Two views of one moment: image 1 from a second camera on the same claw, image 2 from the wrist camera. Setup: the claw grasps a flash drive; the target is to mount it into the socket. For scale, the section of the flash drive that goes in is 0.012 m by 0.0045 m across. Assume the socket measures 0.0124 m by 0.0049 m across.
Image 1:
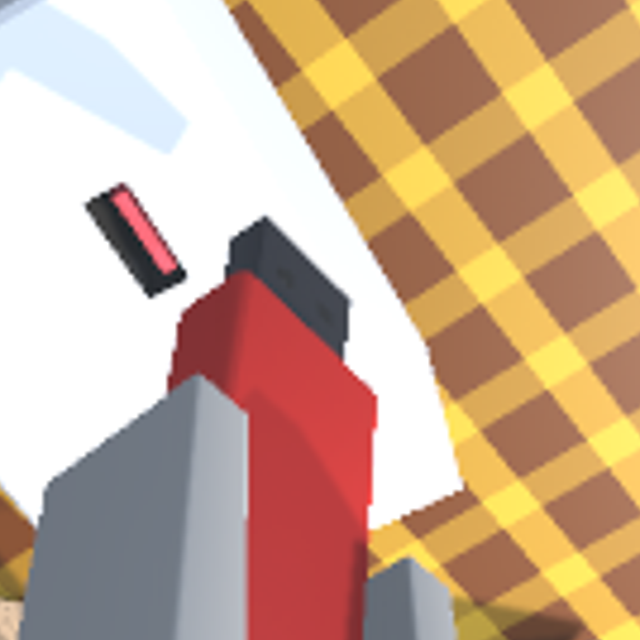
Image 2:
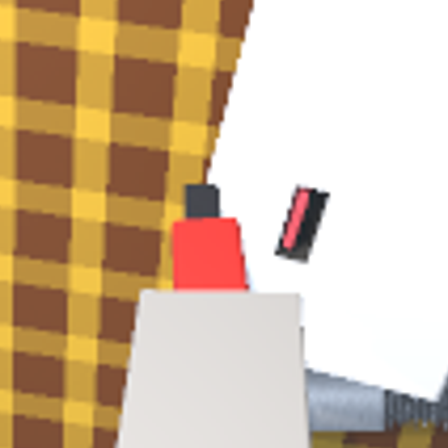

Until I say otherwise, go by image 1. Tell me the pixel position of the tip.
[291, 268]
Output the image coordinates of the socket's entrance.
[137, 241]
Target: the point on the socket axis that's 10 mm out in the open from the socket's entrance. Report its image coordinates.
[139, 298]
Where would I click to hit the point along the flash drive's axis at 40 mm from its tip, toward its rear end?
[251, 593]
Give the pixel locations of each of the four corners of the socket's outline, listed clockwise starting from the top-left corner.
[81, 204], [124, 180], [191, 278], [149, 300]
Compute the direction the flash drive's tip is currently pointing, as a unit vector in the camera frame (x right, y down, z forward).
[0.09, -0.73, 0.67]
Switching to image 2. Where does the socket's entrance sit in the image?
[301, 224]
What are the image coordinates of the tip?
[201, 221]
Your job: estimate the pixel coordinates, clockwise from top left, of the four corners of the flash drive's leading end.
[182, 183], [218, 182], [218, 258], [184, 259]
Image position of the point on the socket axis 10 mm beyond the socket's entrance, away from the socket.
[296, 264]
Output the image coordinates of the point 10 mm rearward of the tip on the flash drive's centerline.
[205, 267]
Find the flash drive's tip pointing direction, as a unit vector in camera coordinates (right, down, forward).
[-0.06, -0.56, 0.83]
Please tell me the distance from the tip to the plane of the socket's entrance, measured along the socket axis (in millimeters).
11.5 mm
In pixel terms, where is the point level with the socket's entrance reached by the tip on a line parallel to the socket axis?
[212, 178]
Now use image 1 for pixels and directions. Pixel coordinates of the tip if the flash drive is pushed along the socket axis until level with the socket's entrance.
[280, 204]
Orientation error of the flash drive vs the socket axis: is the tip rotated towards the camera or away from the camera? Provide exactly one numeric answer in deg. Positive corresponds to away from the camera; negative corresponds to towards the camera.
-5
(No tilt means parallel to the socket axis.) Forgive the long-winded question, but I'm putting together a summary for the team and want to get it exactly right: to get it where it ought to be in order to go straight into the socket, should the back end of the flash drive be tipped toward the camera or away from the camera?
Toward
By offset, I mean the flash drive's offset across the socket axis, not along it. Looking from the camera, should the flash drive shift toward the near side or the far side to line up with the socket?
Far side
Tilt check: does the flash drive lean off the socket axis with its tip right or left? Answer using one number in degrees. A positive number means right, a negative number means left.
10
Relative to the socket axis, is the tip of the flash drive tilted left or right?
Right
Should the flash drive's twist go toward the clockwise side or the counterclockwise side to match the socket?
clockwise
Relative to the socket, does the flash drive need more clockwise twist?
Yes.
